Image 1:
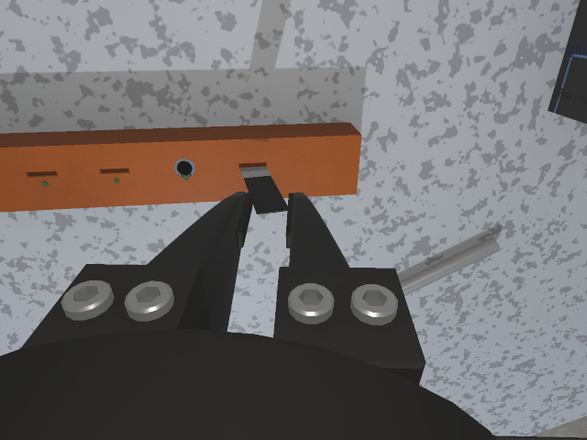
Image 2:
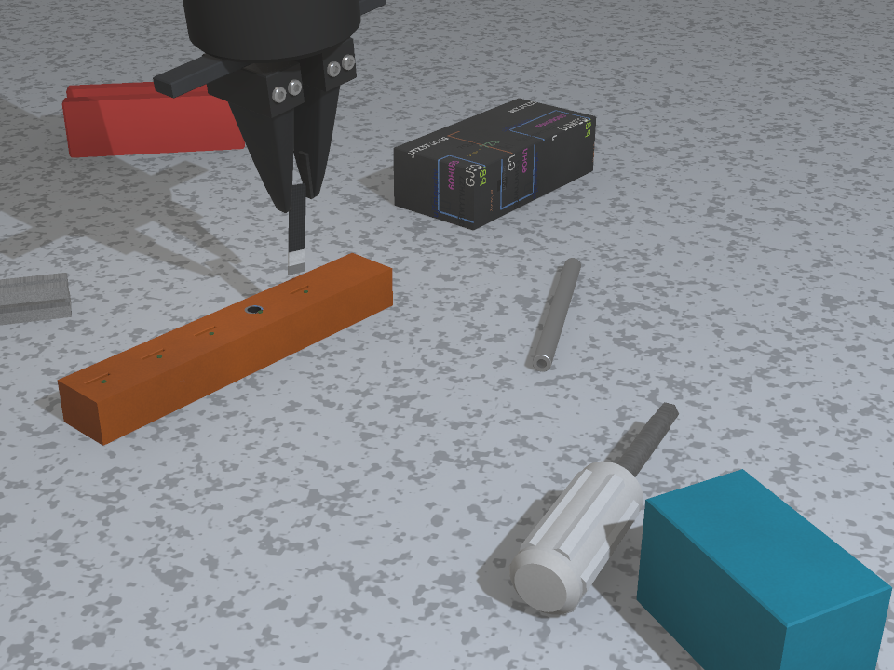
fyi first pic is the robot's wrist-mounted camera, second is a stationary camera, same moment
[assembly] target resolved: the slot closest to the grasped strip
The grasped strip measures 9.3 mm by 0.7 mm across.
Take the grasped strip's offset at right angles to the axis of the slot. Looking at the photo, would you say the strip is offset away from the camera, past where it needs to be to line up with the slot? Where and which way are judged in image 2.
Yes
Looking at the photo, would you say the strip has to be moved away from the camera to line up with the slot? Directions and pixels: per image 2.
No
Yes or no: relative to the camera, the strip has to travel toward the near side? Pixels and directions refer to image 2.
Yes
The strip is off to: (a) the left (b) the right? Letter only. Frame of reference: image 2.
a
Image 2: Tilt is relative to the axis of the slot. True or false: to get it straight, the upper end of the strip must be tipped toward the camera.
True
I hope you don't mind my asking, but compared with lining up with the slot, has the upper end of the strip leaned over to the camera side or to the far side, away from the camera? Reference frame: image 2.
Far side
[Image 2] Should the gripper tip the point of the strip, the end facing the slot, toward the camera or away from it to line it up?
Away from it
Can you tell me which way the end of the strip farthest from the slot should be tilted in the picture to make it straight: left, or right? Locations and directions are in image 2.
Left
